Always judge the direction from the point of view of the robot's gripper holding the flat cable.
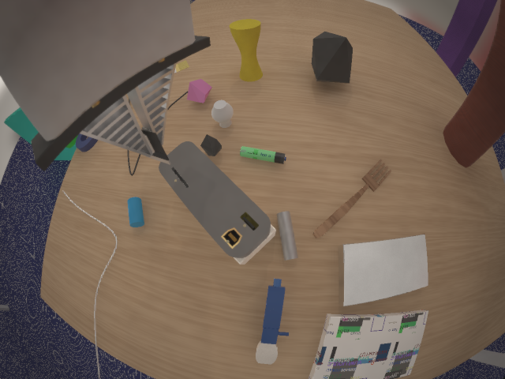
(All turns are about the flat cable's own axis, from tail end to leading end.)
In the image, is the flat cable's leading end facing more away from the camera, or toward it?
Away
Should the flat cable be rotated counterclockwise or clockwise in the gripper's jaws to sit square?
Clockwise
